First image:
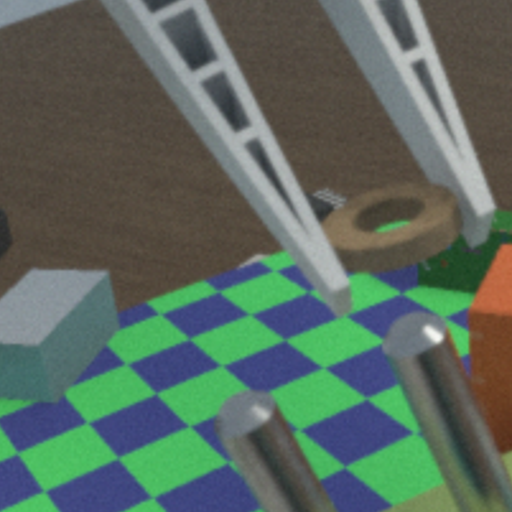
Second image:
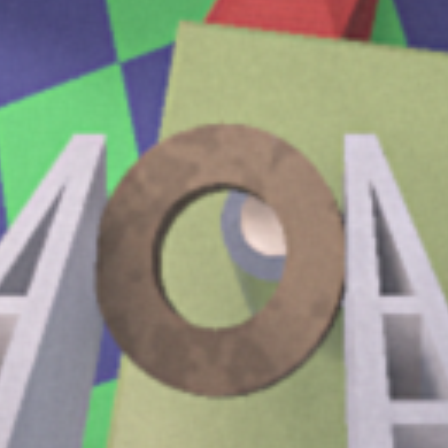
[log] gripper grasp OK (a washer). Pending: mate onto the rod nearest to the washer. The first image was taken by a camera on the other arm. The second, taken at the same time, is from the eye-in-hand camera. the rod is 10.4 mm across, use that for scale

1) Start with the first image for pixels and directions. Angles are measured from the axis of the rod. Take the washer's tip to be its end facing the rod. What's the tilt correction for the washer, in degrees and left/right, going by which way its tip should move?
6° right
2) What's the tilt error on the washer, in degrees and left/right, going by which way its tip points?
6° left
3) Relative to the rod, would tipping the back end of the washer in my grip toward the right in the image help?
No
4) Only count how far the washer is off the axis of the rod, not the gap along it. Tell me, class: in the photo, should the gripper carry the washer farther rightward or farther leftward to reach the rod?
It should carry it farther leftward.
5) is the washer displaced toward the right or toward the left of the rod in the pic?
toward the right
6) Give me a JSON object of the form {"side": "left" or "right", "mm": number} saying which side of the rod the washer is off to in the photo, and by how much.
{"side": "right", "mm": 3}
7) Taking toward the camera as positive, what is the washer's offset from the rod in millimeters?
-6 mm
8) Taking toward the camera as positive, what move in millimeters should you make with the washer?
6 mm
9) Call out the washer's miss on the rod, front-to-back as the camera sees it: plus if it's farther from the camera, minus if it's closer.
+6 mm
